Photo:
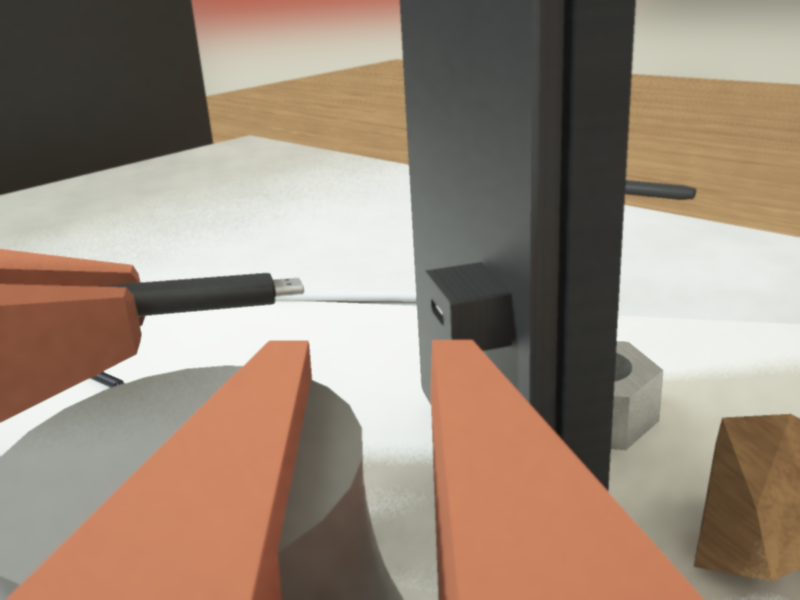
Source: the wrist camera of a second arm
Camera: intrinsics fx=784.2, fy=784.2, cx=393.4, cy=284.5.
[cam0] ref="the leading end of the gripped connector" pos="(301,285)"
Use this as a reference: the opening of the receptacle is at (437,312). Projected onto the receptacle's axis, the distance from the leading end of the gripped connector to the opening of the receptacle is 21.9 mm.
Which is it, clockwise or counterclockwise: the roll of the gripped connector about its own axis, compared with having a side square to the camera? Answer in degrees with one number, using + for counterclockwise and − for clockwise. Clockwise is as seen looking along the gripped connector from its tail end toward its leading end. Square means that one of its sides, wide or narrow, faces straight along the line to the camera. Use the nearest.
-18

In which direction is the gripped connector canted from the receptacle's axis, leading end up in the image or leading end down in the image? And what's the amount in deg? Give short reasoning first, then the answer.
Leading end at (301,285)
30 mm back along its center line: (173,296)
If it were straight, that would be at (174,305)
The difference has a component of 8.5 px up in the image
At about 4.29 px/mm, that's 8.5 / 4.29 = 2.0 mm
Its tail end leans asin(2.0 / 30) = 4° that way, so its leading end points down in the image
Final answer: 4° down

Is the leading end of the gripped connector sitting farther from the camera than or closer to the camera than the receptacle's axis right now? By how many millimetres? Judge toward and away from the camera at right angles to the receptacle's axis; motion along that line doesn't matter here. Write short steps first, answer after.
Leading end at (301,285), receptacle at (437,312)
Gap along the axis ≈ 21.9 mm
Pushed straight in, it lands at (389,272)
Its miss has a component of 40.2 px farther from the camera
Scale that way ≈ 0.99 px/mm
Offset = 40.2 / 0.99 = 40.6 mm
Final answer: 40.6 mm farther

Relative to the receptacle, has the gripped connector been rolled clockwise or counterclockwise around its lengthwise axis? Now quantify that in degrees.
4° counterclockwise
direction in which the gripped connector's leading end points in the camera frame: [0.96, -0.08, 0.25]
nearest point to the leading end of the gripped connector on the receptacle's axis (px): (327,330)
